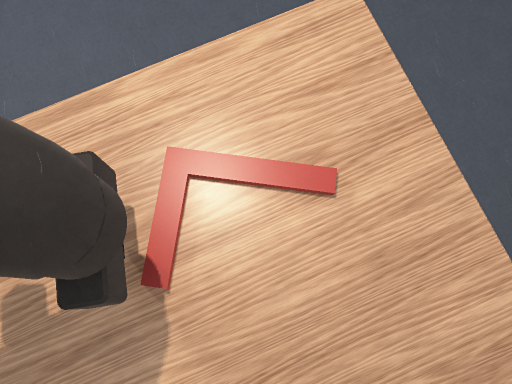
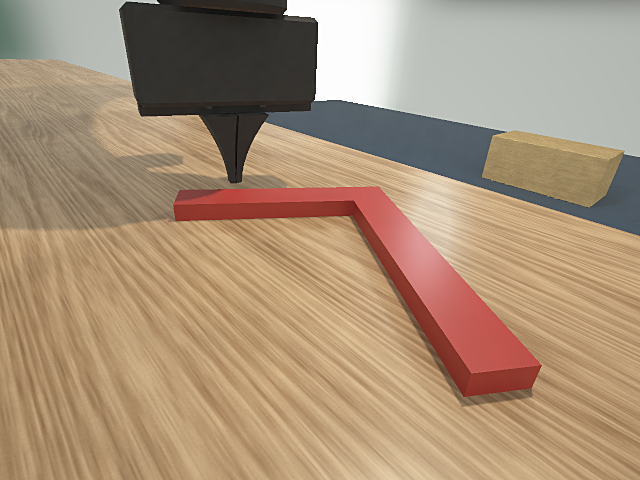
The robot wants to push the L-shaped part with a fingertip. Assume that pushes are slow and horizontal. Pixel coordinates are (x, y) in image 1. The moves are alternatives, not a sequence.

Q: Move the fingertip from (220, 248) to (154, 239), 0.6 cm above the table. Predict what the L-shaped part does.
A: It slides, and turns clockwise by about 10° (seen from above).

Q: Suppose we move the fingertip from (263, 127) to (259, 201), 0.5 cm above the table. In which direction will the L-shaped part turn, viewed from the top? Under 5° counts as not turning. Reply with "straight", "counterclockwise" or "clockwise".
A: clockwise

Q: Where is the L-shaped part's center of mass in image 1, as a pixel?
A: (217, 193)
